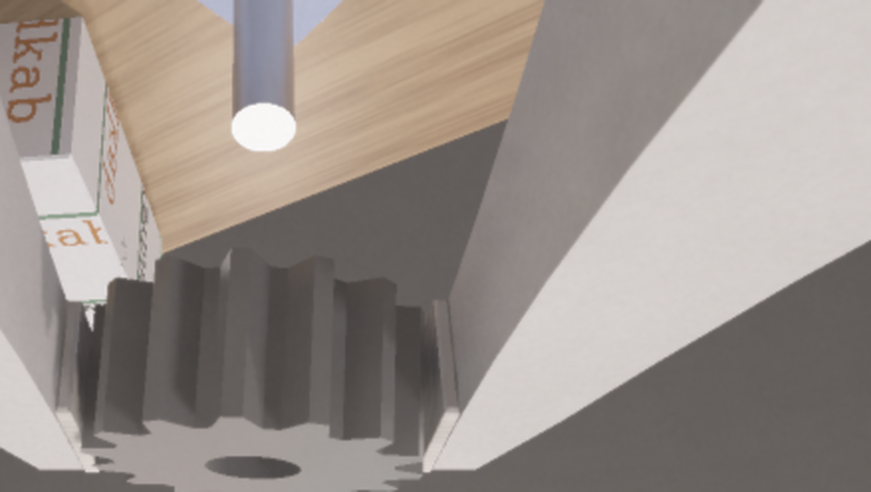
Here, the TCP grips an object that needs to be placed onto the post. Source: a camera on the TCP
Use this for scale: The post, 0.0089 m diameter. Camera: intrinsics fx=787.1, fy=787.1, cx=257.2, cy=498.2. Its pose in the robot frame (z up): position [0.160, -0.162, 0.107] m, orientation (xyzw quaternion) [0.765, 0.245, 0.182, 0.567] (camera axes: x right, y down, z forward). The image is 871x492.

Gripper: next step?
Swing the object's rear end 3° right and 6° towards the camera, pivoting on its leading end. Move the object 8.6 mm away from the camera. Then guide it straight on.
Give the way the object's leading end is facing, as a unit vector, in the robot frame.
[-0.02, 0.11, -0.99]
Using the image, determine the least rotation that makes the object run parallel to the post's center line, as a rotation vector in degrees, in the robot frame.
[-6, -1, 0]
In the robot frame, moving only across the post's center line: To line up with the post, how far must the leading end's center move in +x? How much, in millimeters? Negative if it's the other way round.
5.5
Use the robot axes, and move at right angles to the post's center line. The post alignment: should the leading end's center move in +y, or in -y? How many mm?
-y, 6.7 mm
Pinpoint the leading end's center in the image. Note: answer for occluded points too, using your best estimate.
(260, 331)
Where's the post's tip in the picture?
(263, 128)
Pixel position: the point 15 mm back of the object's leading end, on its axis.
(253, 456)
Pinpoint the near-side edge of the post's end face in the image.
(263, 104)
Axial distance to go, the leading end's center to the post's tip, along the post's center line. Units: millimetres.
36.6 mm
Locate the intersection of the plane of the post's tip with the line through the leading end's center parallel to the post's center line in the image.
(259, 79)
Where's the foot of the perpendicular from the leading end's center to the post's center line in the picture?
(264, 365)
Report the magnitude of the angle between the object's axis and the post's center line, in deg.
6°
